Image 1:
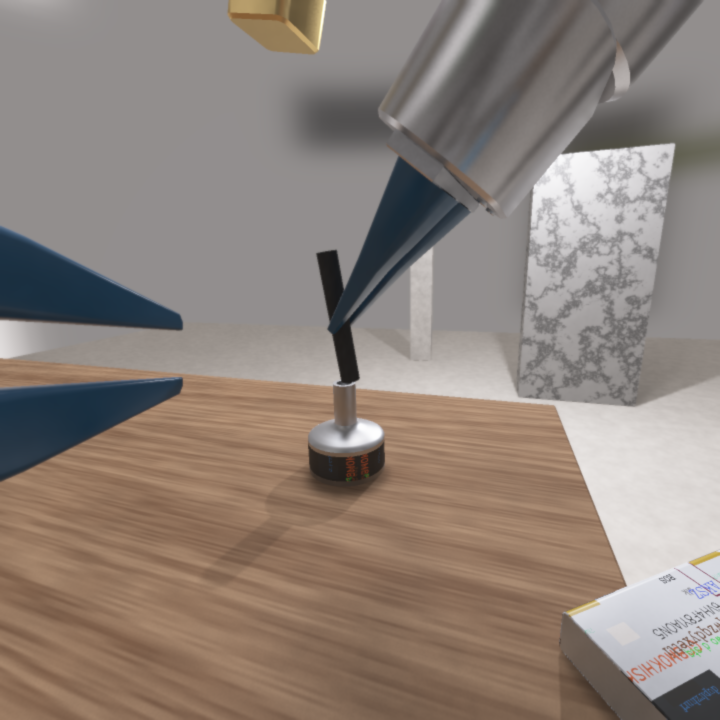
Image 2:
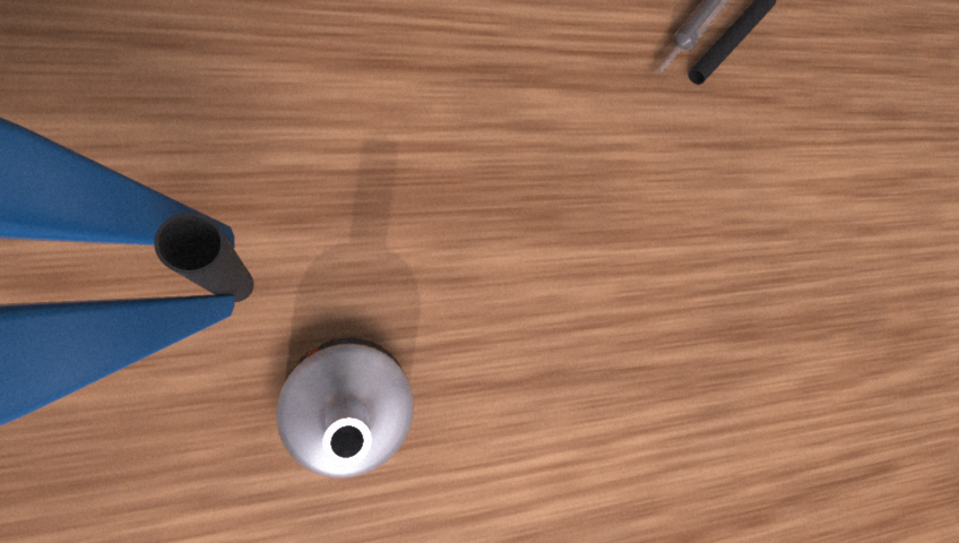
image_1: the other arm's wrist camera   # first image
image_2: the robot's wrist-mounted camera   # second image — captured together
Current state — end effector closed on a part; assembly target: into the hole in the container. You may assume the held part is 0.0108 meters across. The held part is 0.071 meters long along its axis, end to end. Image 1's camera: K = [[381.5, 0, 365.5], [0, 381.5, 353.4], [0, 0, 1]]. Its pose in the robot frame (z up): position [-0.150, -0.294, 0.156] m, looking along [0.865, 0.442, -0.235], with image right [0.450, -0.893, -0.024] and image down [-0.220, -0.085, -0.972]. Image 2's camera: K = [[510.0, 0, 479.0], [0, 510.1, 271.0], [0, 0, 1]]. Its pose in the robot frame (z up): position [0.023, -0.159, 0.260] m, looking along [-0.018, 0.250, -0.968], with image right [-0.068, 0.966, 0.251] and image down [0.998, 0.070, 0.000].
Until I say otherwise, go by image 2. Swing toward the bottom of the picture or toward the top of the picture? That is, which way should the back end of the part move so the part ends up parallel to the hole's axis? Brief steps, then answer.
Leading end at (234, 284)
50 mm back along its center line: (209, 260)
If it were straight, that would be at (183, 290)
The difference has a component of 30.0 px toward the top of the picture
At about 4.77 px/mm, that's 30.0 / 4.77 = 6.3 mm
Its back end leans asin(6.3 / 50) = 7° that way, so its leading end points toward the bottom of the picture
So: down
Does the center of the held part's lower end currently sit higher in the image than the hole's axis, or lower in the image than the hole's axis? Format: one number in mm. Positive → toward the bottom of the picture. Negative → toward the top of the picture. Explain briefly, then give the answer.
Leading end at (234, 284), hole at (347, 441)
Gap along the axis ≈ 23.2 mm
Pushed straight in, it lands at (248, 282)
Its miss has a component of 163.0 px toward the top of the picture
Scale that way ≈ 2.82 px/mm
Offset = 163.0 / 2.82 = 57.8 mm
So: -57.8
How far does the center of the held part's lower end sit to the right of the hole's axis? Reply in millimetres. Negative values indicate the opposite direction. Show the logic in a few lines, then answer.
Leading end at (234, 284), hole at (347, 441)
Gap along the axis ≈ 23.2 mm
Pushed straight in, it lands at (248, 282)
Its miss has a component of 98.4 px left
Scale that way ≈ 2.98 px/mm
Offset = 98.4 / 2.98 = 33.0 mm
So: -33.0
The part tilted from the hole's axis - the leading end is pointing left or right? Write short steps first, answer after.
Leading end at (234, 284)
50 mm back along its center line: (209, 260)
If it were straight, that would be at (183, 290)
The difference has a component of 25.2 px right
At about 5.29 px/mm, that's 25.2 / 5.29 = 4.8 mm
Its back end leans asin(4.8 / 50) = 6° that way, so its leading end points left
So: left
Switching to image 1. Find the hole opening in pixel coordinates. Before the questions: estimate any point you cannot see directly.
(344, 382)
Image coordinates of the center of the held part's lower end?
(350, 379)
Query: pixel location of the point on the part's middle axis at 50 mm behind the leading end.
(334, 292)
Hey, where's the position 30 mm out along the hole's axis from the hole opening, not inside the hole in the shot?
(342, 343)
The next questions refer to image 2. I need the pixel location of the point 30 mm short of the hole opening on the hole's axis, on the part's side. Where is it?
(347, 473)
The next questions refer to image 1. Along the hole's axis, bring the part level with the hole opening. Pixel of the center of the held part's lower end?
(351, 417)
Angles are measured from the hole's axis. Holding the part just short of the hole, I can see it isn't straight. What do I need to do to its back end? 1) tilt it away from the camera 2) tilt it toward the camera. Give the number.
1
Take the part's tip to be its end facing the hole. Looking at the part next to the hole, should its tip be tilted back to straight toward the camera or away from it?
Its tip should be tilted back toward the camera.
